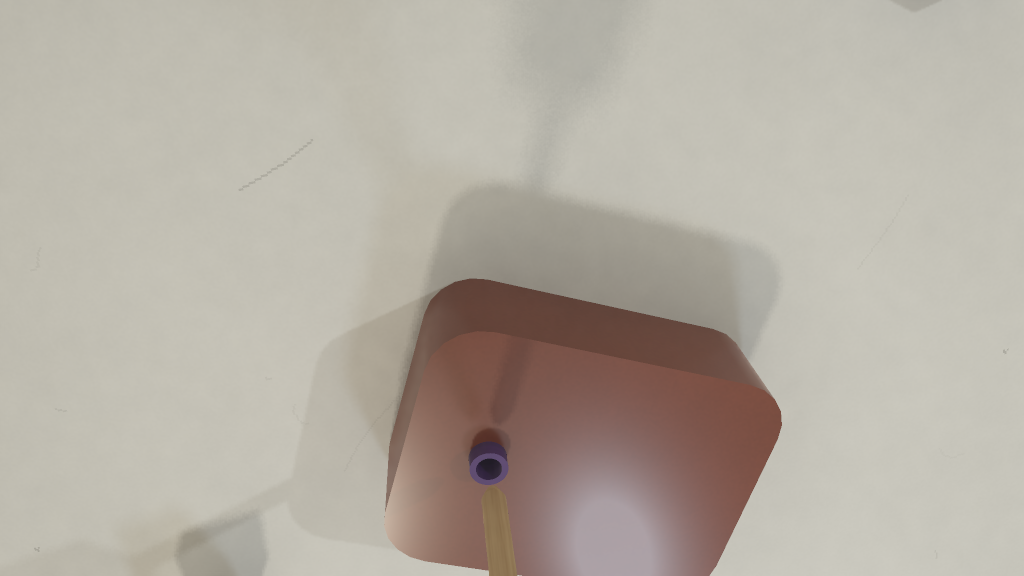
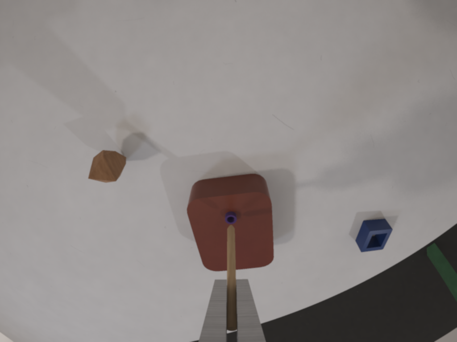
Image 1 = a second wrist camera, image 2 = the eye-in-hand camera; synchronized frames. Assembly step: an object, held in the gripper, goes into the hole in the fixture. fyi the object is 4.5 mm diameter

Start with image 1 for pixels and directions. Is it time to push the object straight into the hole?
Yes. It's lined up and straight, so slide it straight in.

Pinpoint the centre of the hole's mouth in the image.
(489, 469)

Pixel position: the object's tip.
(492, 490)

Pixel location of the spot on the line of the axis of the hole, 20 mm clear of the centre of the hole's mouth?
(497, 542)

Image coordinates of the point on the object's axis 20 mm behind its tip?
(502, 569)

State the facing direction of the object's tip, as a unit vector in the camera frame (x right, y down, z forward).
[-0.10, -0.43, 0.90]

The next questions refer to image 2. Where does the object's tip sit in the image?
(231, 226)

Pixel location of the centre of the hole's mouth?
(230, 219)

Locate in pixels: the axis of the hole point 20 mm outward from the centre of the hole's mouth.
(231, 241)

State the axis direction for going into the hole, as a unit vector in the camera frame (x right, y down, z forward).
[0.00, -0.48, 0.88]

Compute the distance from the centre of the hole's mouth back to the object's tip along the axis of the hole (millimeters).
6.2 mm

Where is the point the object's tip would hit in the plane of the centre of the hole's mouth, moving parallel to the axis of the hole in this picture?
(230, 219)

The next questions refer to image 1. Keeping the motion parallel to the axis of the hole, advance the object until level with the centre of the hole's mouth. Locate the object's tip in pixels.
(490, 469)
